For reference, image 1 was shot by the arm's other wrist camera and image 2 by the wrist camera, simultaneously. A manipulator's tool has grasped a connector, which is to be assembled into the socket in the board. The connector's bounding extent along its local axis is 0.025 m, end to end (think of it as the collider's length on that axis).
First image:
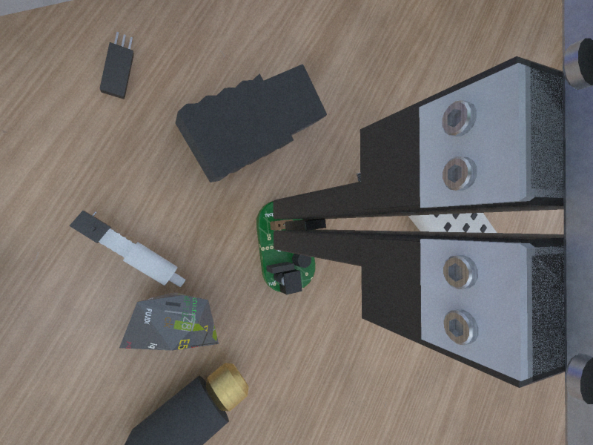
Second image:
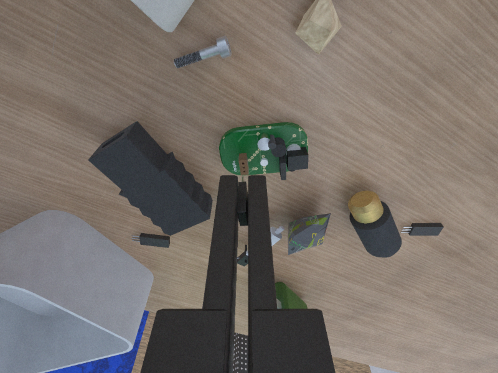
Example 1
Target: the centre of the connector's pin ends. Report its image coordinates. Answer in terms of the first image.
(289, 224)
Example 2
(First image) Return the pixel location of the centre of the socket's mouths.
(284, 224)
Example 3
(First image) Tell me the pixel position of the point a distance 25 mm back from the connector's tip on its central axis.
(315, 224)
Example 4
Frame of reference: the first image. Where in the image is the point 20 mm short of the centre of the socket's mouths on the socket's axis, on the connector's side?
(302, 224)
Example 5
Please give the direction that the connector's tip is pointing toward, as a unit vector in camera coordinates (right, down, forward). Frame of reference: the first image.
[-0.40, 0.00, 0.92]
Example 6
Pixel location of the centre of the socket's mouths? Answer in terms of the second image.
(243, 167)
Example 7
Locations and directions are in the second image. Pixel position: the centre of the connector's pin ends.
(243, 181)
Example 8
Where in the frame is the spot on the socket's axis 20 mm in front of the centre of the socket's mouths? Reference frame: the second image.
(243, 193)
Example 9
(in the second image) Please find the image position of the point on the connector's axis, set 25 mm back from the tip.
(242, 218)
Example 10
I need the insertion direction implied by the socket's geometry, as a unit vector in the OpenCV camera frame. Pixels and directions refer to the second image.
[0.00, -0.63, 0.77]
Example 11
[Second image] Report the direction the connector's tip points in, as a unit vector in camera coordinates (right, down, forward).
[0.00, -0.64, 0.77]
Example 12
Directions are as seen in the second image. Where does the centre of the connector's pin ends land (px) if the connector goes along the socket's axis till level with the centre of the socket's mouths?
(243, 170)
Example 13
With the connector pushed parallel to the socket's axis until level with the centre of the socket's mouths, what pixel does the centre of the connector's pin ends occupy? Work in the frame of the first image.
(281, 224)
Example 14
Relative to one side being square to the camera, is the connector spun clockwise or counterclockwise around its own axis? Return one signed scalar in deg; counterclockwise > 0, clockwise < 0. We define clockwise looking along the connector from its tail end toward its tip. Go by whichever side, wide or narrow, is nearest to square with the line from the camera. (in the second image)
+8
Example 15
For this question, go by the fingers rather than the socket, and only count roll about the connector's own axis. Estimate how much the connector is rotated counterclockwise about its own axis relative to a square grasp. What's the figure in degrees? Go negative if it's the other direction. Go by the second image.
+6
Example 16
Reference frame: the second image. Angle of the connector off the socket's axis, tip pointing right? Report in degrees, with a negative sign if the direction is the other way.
0
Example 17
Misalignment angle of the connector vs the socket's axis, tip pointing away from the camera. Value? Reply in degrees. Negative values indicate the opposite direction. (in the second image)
-1
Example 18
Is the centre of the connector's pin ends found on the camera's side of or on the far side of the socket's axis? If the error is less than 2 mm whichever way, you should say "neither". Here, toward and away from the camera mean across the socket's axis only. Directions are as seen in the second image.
neither
